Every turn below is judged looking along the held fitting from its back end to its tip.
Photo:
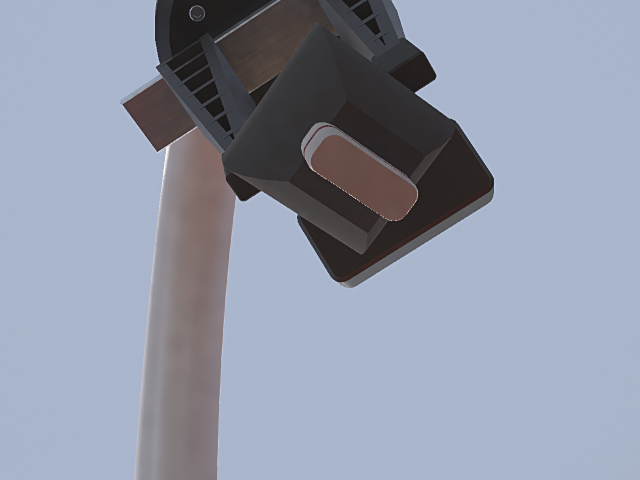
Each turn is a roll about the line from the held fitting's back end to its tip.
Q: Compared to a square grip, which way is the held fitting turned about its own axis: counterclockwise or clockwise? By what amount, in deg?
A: 22° clockwise

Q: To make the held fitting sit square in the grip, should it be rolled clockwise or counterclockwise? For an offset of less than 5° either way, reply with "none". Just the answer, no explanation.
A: counterclockwise

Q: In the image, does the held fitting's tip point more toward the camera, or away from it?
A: toward
